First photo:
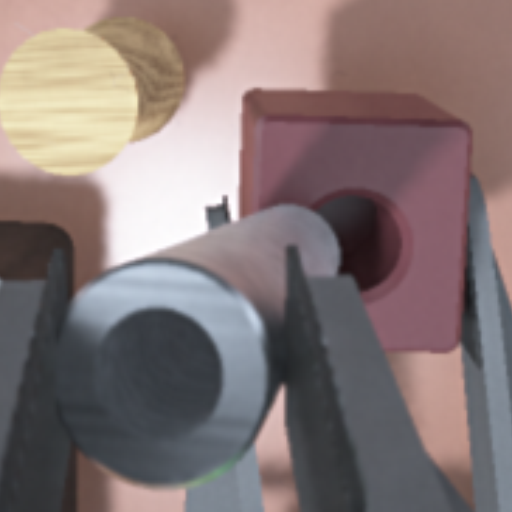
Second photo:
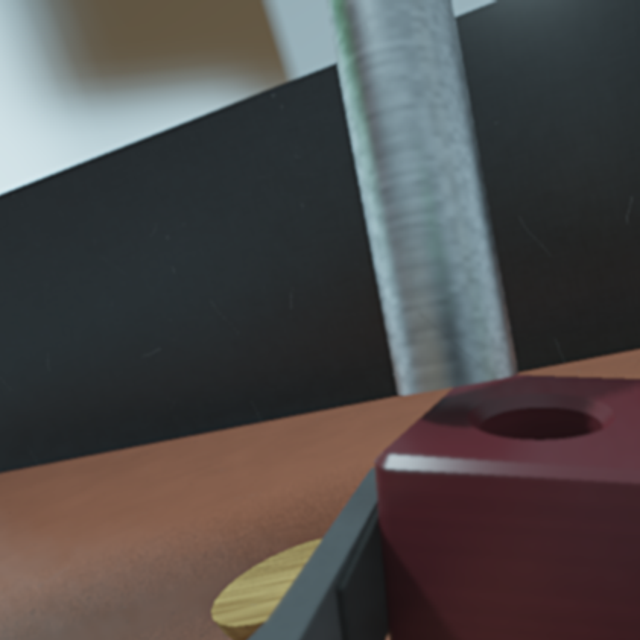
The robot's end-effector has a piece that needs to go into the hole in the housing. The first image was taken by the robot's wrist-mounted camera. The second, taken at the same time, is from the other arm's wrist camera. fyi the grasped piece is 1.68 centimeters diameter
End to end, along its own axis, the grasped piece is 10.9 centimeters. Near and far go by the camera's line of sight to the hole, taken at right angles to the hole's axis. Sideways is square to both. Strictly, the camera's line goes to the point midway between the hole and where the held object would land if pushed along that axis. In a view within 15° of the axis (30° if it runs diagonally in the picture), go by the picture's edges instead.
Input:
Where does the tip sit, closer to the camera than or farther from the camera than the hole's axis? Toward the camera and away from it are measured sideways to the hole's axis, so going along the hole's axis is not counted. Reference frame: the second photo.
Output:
farther

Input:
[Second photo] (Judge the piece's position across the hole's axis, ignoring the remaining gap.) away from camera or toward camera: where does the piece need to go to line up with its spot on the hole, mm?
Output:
toward camera, 2 mm

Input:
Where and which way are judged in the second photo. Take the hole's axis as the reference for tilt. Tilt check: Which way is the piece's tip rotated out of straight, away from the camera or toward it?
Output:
The tip is rotated 12.8° toward the camera.

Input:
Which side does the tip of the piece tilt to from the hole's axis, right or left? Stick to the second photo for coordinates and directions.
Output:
right
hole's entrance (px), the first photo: (353, 247)
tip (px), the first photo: (288, 255)
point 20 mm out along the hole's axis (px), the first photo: (374, 281)
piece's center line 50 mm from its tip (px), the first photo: (253, 287)
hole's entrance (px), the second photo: (541, 414)
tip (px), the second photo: (458, 384)
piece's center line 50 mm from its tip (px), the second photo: (394, 25)
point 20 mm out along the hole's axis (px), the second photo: (539, 269)
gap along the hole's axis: 4 mm
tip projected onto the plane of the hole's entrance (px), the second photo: (460, 412)
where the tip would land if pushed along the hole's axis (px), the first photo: (285, 249)

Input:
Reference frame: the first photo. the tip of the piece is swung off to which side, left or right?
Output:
right

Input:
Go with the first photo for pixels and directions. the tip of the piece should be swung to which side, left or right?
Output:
left

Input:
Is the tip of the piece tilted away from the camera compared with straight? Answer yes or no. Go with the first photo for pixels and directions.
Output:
yes

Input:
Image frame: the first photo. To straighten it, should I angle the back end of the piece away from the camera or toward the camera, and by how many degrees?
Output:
Away from the camera, 14.5 degrees
